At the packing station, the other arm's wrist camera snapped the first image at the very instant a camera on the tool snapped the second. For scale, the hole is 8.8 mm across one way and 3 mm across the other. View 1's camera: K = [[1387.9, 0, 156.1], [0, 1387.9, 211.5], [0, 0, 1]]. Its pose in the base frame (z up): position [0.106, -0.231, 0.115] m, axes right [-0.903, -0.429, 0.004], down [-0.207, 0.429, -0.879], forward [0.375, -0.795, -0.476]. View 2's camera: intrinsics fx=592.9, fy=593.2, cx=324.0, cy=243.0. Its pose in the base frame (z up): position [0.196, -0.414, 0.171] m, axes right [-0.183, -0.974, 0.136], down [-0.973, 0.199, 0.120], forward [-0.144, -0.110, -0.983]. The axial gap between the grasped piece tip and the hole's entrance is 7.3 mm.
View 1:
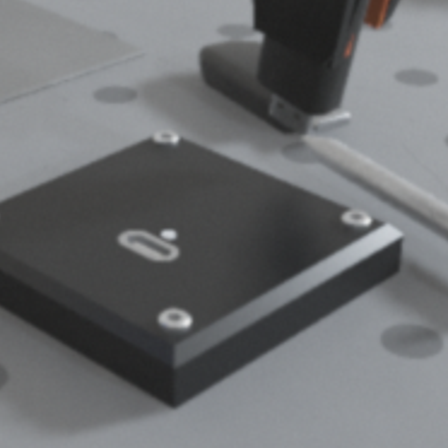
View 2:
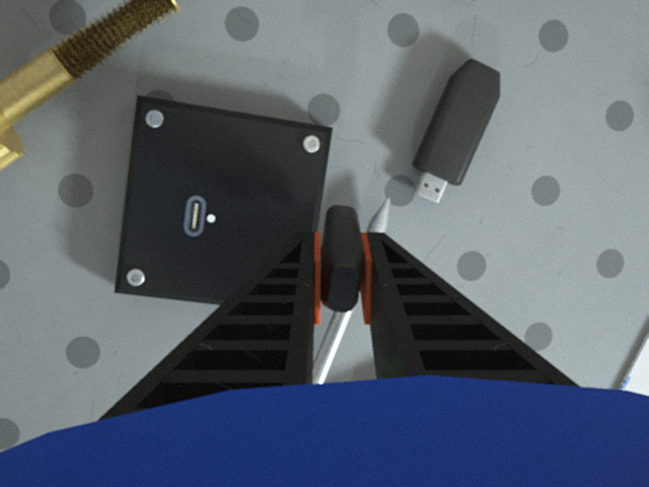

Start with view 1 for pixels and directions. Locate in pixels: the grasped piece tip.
(289, 123)
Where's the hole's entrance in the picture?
(148, 245)
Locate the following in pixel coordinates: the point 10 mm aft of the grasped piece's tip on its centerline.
(300, 76)
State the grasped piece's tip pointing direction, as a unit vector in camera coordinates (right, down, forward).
[-0.12, 0.73, 0.67]
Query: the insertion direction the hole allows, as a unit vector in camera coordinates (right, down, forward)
[0.00, 0.88, 0.48]
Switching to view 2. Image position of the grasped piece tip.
(338, 224)
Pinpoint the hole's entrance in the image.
(194, 216)
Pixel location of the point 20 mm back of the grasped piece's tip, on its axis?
(340, 252)
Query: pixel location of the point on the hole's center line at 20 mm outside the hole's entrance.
(188, 222)
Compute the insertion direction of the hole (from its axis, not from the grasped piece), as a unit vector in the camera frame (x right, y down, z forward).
[-0.14, -0.12, 0.98]
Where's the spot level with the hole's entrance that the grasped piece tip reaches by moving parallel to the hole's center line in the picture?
(334, 221)
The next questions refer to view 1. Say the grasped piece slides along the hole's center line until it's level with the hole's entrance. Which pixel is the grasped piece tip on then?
(287, 161)
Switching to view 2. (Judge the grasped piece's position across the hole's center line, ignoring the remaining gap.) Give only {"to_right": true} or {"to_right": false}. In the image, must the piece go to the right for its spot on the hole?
{"to_right": false}
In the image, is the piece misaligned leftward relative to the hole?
No
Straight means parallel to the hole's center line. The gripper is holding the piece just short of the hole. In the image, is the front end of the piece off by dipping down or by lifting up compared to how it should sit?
up
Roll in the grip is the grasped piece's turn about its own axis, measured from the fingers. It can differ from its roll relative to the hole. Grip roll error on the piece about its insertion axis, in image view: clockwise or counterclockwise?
clockwise
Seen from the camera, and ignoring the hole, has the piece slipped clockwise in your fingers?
Yes
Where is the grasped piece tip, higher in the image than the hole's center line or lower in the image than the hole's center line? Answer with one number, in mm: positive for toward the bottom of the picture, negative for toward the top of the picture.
2
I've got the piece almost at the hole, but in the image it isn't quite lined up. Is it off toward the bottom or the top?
bottom
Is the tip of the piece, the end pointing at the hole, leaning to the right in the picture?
Yes
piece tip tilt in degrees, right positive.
8
